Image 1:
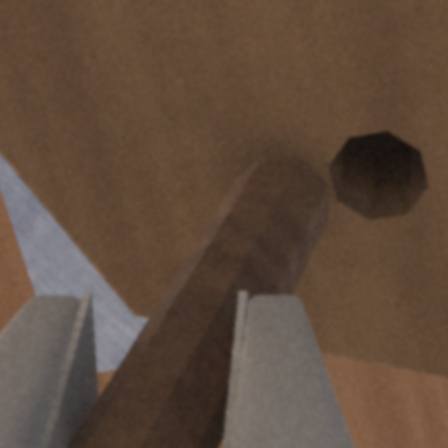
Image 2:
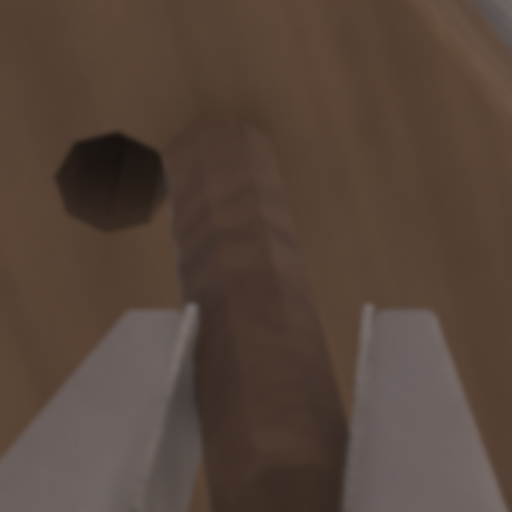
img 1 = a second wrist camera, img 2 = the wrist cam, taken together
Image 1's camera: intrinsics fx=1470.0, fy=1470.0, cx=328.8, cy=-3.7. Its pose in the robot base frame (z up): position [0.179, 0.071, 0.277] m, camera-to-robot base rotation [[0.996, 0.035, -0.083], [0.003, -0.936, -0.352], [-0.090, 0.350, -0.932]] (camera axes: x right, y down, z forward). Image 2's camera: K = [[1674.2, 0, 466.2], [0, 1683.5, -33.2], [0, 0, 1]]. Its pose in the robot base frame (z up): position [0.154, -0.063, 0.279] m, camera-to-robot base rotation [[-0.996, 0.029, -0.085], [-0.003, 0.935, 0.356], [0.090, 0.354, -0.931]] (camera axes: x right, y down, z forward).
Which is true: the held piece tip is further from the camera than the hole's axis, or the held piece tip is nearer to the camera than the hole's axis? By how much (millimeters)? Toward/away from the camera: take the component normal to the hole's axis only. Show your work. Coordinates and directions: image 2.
Image 2: tip at (217,160), hole at (112,182)
Image 1: tip at (285,194), hole at (378,176)
Let g be the gap along the axis, d the offset away from image 2's camera, and s the offset to the right in image 2
s ≈ 8.4 mm
In image 2 it looks -3.5 mm out along the axis: 0.48 g + 0.88 d - 0.05 s = -3.5
In image 1 it looks 2.9 mm out along the axis: 0.46 g - 0.88 d - 0.09 s = 2.9
Solving: g = 0.6 mm, d = -3.8 mm
Answer: 3.8 mm nearer
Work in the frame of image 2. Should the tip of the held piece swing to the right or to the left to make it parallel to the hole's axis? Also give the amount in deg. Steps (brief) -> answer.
Tip at (217,160)
30 mm back along its center line: (258,359)
If it were straight, that would be at (196,364)
The difference has a component of 60.5 px to the right
At about 14.66 px/mm, that's 60.5 / 14.66 = 4.1 mm
Its tail end leans asin(4.1 / 30) = 8° that way, so its tip points to the left
Answer: 8 deg right
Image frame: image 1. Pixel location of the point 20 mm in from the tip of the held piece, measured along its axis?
(225,302)
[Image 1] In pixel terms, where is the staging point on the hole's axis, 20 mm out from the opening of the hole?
(364,286)
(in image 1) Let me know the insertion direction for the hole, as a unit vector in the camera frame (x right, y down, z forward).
[0.09, -0.35, 0.93]
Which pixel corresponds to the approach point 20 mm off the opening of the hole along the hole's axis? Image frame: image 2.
(84,311)
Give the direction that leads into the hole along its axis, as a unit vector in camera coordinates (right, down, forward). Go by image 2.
[-0.09, -0.35, 0.93]
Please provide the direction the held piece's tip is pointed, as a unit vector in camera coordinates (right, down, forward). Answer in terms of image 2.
[-0.23, -0.35, 0.91]
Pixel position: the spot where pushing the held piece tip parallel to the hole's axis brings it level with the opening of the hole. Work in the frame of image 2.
(218,156)
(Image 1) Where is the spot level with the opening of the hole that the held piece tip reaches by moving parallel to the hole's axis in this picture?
(286,190)
